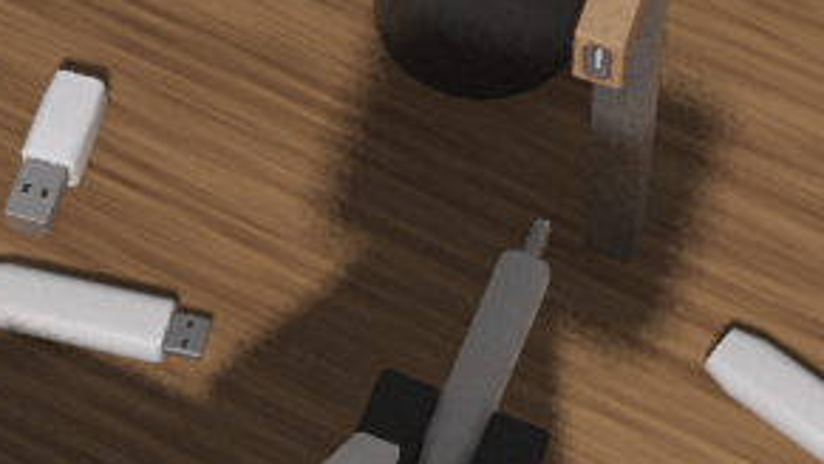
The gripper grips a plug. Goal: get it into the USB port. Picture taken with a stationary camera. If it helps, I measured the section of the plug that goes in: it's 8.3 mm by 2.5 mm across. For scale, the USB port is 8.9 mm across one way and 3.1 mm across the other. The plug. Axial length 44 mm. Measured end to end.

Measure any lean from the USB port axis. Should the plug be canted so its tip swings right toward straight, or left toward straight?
Left
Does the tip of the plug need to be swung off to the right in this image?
No.
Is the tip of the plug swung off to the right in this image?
Yes.
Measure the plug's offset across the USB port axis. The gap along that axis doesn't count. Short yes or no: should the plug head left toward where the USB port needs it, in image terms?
Yes
